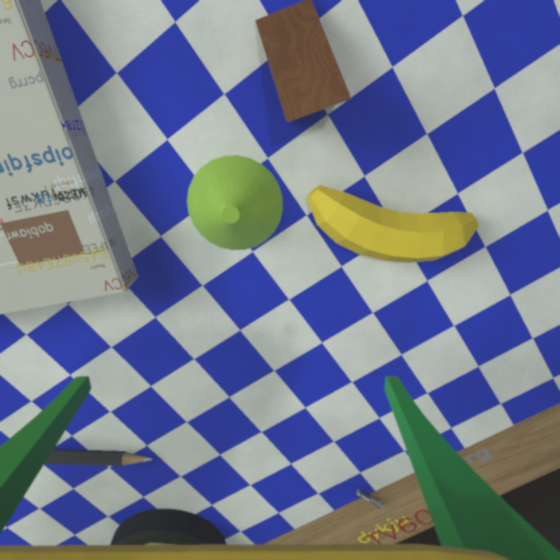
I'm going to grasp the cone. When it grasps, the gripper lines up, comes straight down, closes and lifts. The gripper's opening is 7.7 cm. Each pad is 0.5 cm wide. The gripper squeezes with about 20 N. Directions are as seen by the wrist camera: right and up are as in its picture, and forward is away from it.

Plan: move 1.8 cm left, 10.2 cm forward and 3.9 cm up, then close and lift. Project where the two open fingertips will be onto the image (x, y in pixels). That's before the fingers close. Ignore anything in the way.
[150, 255] and [298, 255]

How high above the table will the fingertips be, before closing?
1.3 cm

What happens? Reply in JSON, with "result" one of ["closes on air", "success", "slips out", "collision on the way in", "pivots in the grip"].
{"result": "closes on air"}

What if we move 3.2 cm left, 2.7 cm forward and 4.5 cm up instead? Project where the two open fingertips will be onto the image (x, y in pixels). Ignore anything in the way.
[30, 222] and [265, 223]

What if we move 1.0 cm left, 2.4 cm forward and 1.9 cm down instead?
[96, 422] and [335, 422]

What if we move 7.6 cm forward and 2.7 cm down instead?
[170, 397] and [340, 397]

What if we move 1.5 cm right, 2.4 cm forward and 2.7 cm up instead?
[173, 279] and [412, 280]

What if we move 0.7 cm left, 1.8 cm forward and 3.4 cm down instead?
[93, 477] and [345, 477]

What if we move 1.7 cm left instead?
[24, 381] and [319, 381]

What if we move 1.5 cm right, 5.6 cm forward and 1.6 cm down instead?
[193, 386] and [384, 386]

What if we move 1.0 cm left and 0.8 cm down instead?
[51, 413] and [346, 413]
